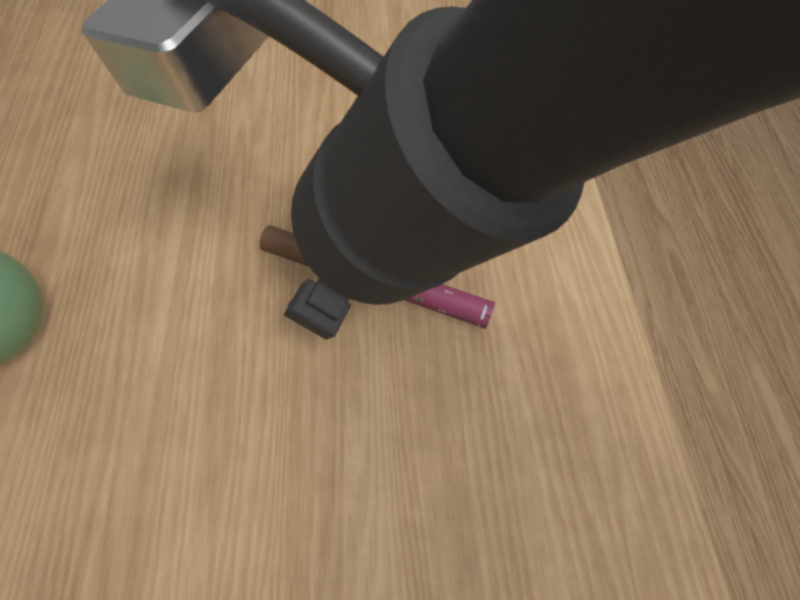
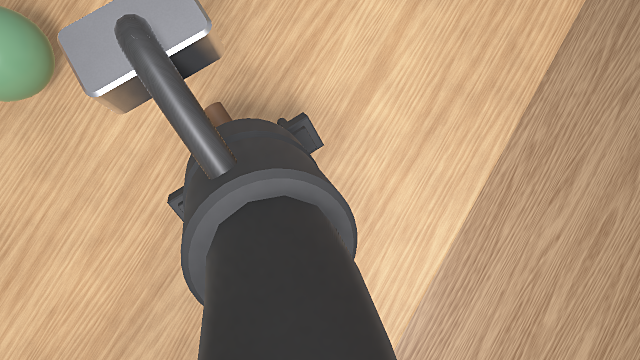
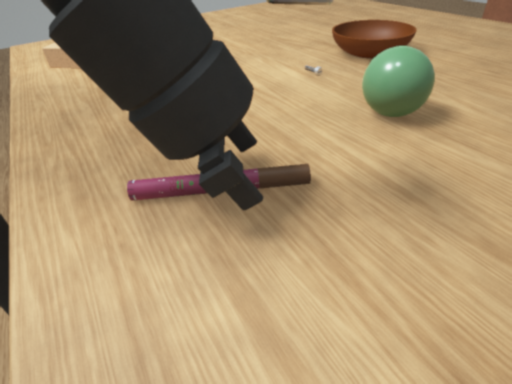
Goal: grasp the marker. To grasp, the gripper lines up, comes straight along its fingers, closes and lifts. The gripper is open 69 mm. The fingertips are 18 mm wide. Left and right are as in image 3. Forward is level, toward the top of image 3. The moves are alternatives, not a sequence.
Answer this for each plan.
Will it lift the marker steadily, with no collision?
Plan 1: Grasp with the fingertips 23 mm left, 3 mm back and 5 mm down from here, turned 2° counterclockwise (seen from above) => Yes.
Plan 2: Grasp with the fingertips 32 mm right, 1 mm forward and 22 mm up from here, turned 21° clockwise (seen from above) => No.
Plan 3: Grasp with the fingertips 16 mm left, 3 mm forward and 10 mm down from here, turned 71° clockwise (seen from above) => No.
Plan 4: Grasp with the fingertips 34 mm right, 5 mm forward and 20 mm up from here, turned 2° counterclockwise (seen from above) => No.
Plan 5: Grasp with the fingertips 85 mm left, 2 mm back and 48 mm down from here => No.
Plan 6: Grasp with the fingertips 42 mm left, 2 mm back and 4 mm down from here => Yes.
